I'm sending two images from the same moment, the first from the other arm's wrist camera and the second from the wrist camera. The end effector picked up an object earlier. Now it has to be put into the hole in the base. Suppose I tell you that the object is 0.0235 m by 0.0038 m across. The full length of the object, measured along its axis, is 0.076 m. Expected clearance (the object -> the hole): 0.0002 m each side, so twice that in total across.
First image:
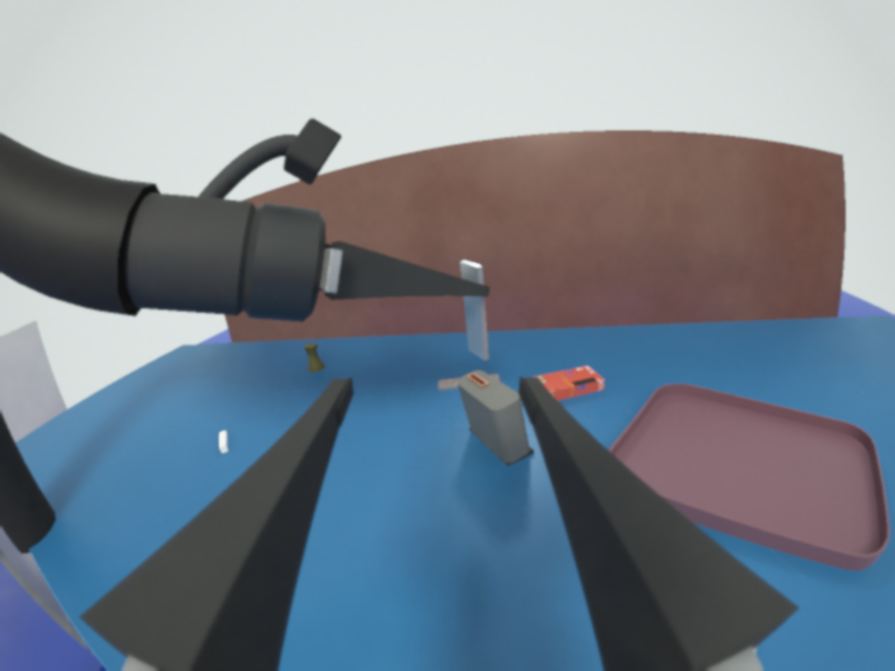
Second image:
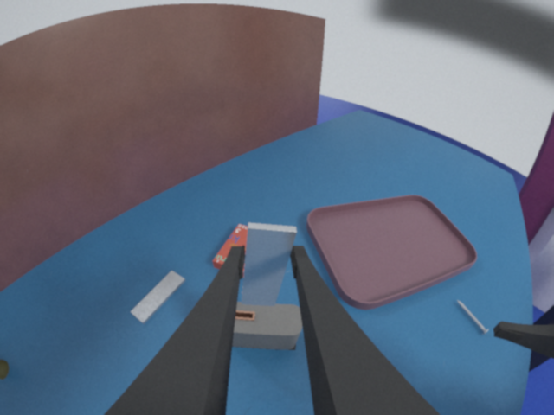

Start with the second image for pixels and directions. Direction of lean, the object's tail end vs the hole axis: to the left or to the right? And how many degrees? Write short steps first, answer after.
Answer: Tip at [258, 303]
50 mm back along its center line: [266, 260]
If it were straight, that would be at [254, 268]
The difference has a component of 13.3 px to the right
At about 1.82 px/mm, that's 13.3 / 1.82 = 7.3 mm
Its tail end leans asin(7.3 / 50) = 8° that way, so its tip points to the left
Answer: 8 degrees right
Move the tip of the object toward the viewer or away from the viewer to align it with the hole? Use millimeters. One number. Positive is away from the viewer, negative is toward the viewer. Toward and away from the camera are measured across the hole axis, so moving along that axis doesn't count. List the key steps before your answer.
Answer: The second image: tip at [258, 303], hole at [238, 314]
The first image: tip at [478, 354], hole at [477, 379]
Let g be the gap along the axis, d the offset away from the second image's camera, and s the offset to the right in the second image
s ≈ 16.5 mm
In the second image it looks 3.9 mm out along the axis: 0.35 g + 0.93 d - 0.1 s = 3.9
In the first image it looks 19.2 mm out along the axis: 0.87 g + 0.31 d - 0.38 s = 19.2
Solving: g = 31.4 mm, d = -5.8 mm
Answer: +5.8
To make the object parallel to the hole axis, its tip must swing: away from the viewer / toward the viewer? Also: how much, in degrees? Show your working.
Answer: Tip at [258, 303]
50 mm back along its center line: [266, 260]
If it were straight, that would be at [254, 268]
The difference has a component of 6.1 px away from the viewer
At about 1.57 px/mm, that's 6.1 / 1.57 = 3.9 mm
Its tail end leans asin(3.9 / 50) = 4° that way, so its tip points toward the viewer
Answer: 4 degrees away
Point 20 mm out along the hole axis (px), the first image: [472, 360]
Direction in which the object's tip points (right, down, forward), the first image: [0.11, 0.90, 0.43]
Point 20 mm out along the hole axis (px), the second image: [235, 305]
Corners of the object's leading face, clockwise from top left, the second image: [241, 299], [274, 301], [274, 306], [241, 304]
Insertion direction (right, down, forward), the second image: [-0.02, 0.67, 0.74]
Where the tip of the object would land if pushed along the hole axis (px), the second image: [259, 317]
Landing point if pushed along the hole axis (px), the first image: [486, 386]
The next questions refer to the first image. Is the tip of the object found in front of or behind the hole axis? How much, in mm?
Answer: 16.4 mm in front
